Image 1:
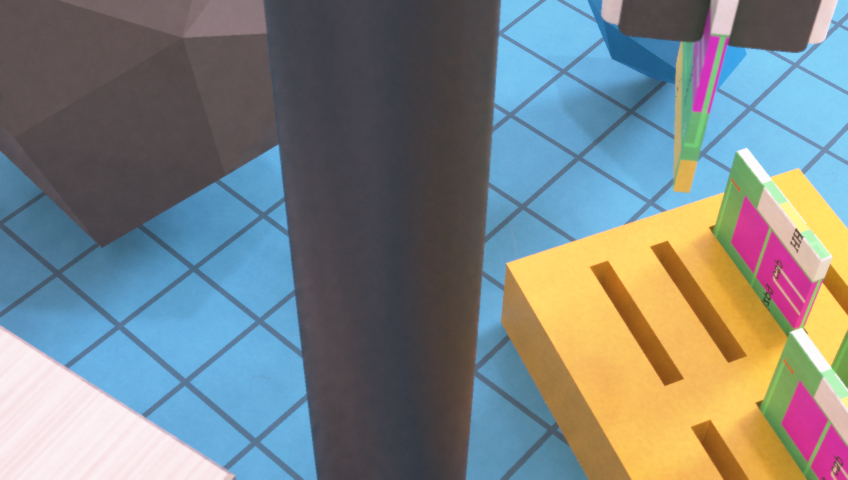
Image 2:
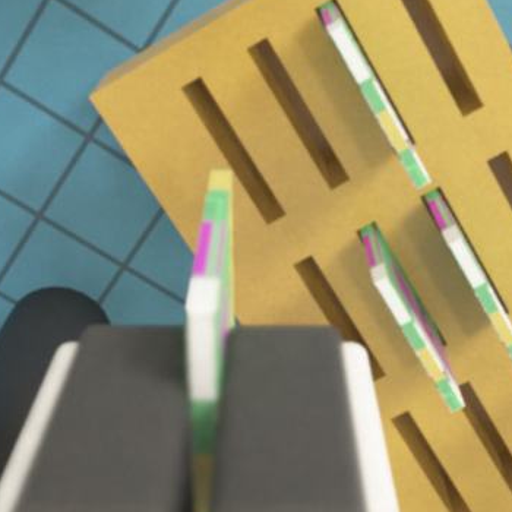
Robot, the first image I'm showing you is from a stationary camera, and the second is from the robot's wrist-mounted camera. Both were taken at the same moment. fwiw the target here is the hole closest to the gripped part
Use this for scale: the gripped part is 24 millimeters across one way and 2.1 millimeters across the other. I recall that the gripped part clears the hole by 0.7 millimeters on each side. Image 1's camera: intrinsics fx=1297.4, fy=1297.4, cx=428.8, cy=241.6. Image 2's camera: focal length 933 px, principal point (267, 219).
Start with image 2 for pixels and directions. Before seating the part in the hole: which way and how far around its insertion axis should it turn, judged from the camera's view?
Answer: counterclockwise 31°
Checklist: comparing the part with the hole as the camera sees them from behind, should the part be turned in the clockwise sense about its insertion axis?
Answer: No
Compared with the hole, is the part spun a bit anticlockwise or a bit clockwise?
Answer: clockwise
